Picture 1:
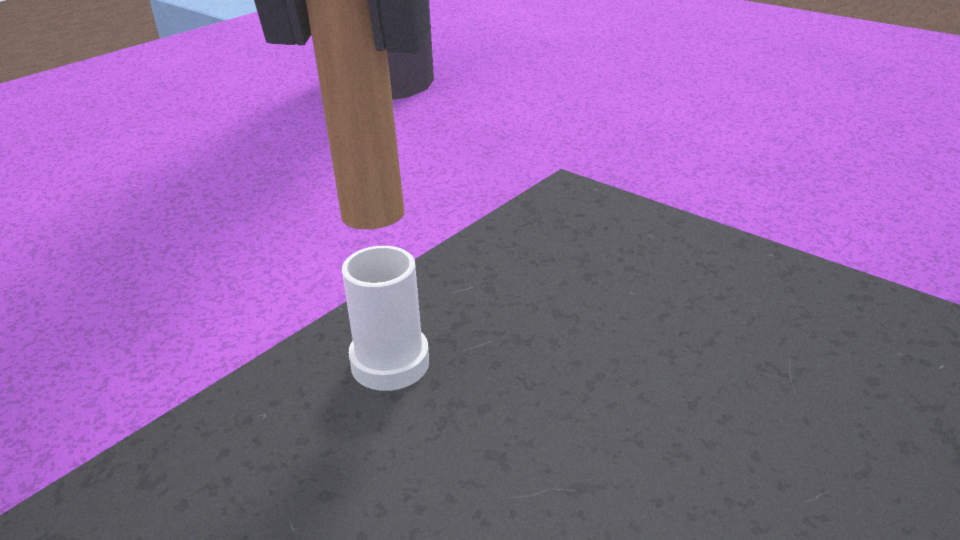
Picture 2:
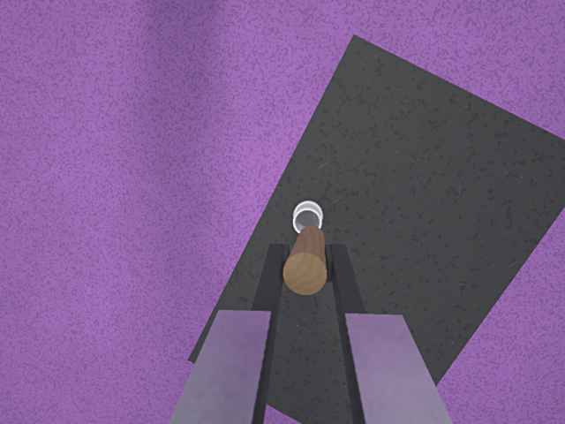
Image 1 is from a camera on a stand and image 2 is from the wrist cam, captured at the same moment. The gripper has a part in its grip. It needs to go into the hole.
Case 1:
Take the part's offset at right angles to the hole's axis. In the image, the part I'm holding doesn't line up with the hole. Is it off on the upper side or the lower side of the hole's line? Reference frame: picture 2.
lower
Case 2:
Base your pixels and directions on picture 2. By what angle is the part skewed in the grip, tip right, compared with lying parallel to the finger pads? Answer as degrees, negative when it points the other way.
3
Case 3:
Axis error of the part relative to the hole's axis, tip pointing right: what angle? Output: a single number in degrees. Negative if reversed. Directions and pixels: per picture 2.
2
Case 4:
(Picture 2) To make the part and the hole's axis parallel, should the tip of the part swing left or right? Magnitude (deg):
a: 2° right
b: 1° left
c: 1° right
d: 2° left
d
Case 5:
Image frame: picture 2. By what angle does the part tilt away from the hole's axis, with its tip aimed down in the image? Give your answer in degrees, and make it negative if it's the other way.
2
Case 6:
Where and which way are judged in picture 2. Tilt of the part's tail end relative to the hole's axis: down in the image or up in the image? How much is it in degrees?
up, 2°
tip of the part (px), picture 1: (373, 214)
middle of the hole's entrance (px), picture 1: (378, 264)
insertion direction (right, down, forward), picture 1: [0.02, 0.82, 0.57]
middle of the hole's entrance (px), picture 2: (307, 222)
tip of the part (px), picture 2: (311, 238)
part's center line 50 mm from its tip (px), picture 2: (308, 254)
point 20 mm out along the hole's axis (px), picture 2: (306, 226)
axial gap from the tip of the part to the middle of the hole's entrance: 23.3 mm
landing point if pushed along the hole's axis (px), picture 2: (311, 231)
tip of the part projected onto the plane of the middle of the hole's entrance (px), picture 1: (380, 279)
